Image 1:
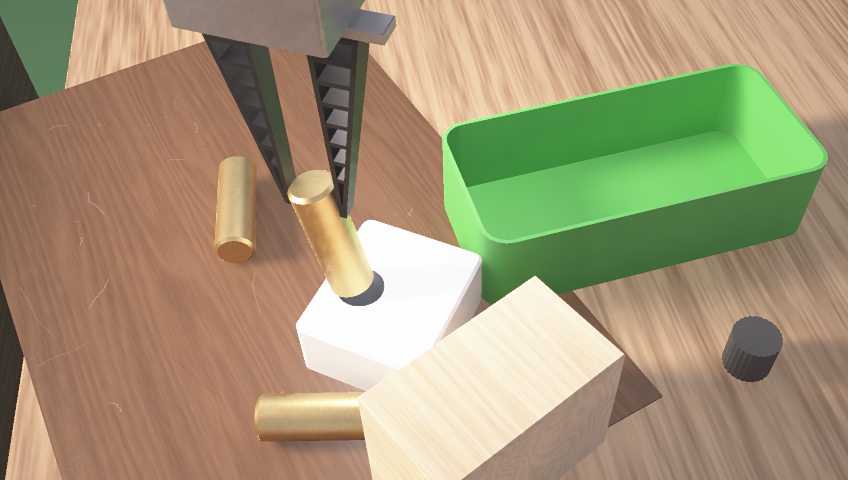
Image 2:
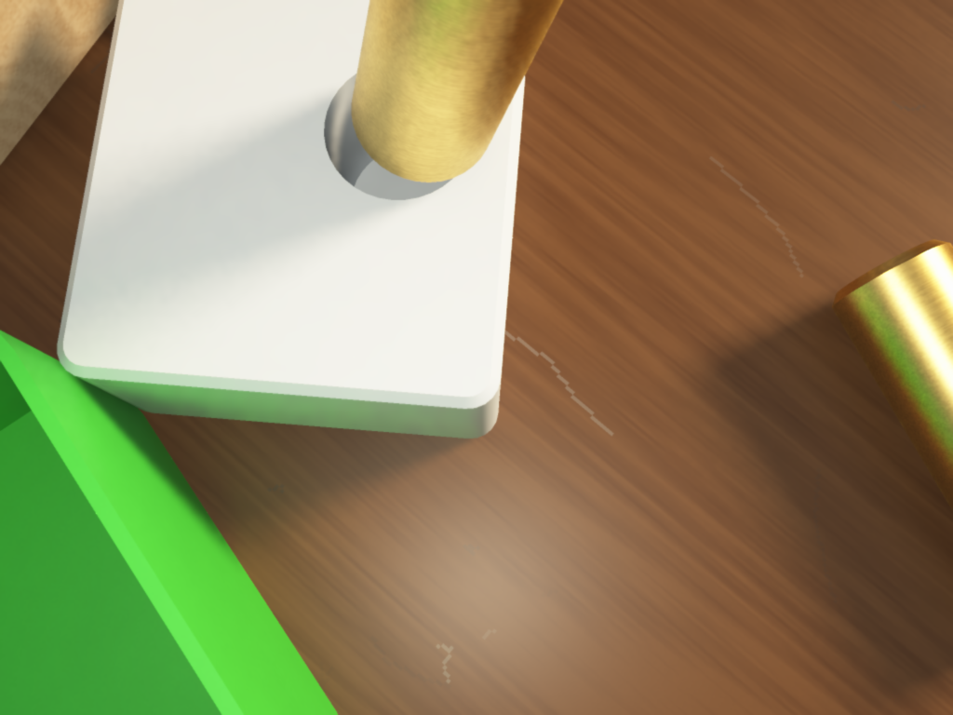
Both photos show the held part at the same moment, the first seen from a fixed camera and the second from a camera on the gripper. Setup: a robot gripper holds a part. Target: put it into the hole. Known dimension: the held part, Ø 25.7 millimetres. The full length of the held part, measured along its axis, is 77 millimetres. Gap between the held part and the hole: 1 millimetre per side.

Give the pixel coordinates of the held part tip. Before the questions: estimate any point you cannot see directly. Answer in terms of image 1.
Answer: [352, 282]

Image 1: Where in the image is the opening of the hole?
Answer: [360, 287]

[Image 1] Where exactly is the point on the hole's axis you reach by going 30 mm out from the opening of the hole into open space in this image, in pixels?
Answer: [355, 253]

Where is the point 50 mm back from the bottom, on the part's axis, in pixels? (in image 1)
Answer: [326, 220]

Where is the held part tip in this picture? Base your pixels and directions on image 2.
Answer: [421, 119]

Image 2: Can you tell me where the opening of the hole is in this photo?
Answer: [399, 128]

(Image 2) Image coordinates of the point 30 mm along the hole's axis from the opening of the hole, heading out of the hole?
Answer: [383, 44]

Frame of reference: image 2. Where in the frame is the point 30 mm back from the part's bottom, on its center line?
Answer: [450, 33]

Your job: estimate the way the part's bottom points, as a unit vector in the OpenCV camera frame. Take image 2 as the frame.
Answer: [-0.21, 0.21, 0.96]

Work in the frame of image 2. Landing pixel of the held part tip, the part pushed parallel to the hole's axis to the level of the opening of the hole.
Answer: [423, 127]

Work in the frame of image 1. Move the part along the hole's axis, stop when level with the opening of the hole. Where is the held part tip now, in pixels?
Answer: [353, 285]

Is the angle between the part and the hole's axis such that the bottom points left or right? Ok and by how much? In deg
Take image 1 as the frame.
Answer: right, 10°

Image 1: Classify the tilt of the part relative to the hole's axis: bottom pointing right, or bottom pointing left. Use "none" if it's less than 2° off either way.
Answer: right

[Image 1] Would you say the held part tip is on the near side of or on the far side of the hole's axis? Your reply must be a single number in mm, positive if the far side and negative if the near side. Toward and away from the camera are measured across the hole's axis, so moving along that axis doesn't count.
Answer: 2

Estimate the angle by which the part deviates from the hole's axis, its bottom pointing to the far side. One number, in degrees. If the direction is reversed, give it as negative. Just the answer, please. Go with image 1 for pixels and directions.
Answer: -6

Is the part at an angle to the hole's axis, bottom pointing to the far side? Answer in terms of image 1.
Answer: no
